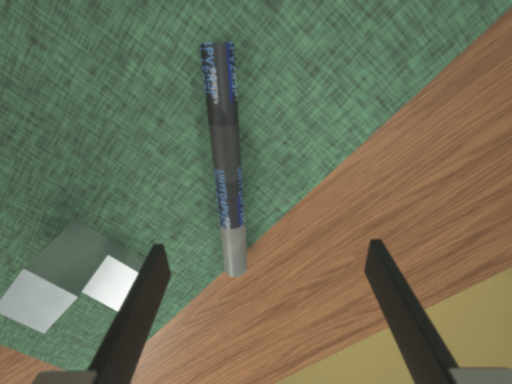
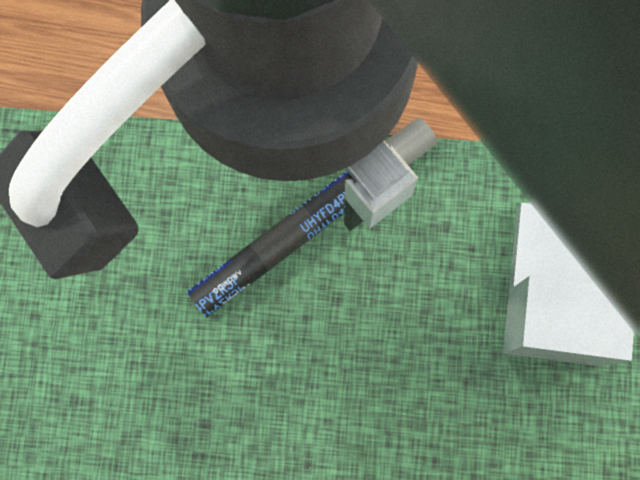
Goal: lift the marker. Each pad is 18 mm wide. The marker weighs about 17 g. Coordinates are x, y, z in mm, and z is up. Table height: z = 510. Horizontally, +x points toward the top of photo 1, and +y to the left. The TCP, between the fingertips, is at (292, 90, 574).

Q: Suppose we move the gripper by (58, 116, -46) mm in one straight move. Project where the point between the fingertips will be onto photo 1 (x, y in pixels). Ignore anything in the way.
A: (18, 94)

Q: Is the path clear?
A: Yes.
